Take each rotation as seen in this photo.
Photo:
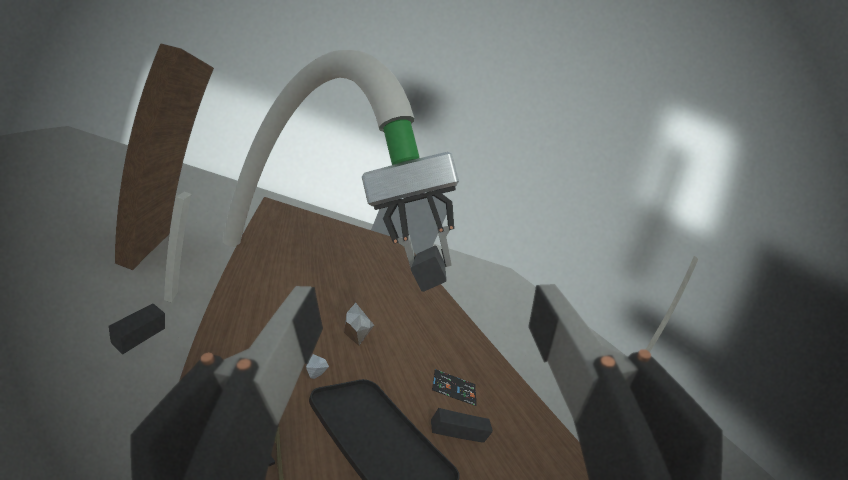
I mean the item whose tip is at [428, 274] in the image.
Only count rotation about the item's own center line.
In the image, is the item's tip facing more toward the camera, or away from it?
toward

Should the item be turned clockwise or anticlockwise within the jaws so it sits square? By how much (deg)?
clockwise, 11.6°
